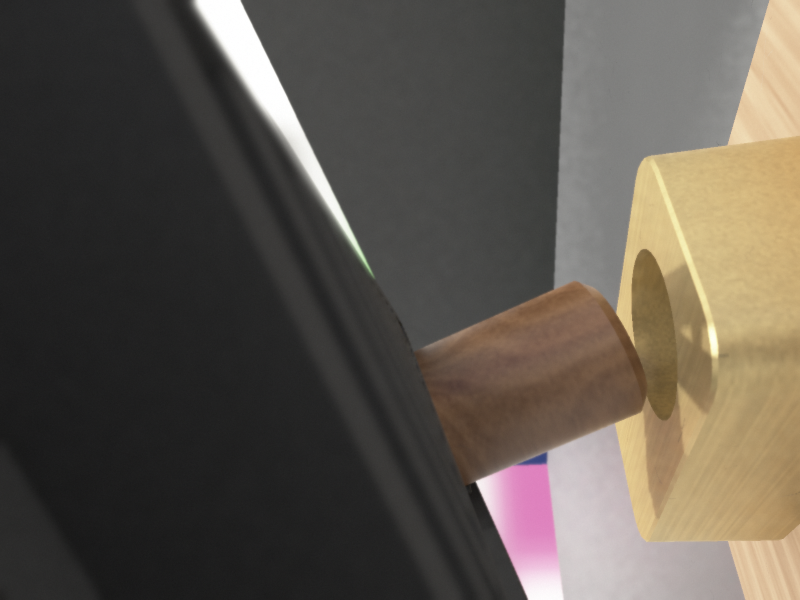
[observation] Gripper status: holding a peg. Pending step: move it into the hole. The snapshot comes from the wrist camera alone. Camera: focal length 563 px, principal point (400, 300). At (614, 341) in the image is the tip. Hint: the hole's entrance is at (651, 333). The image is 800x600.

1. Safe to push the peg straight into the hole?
No. Tilt the peg's rear end 19° toward the top of the picture and 4° away from the viewer, pivoting on its tip. Then guide it straight in.
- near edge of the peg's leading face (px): (630, 338)
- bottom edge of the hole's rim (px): (661, 420)
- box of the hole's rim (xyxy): [631, 249, 677, 420]
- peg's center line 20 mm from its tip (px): (508, 387)
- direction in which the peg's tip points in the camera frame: [0.91, -0.41, -0.09]
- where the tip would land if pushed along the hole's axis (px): (653, 338)
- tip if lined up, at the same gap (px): (613, 336)
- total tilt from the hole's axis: 20°
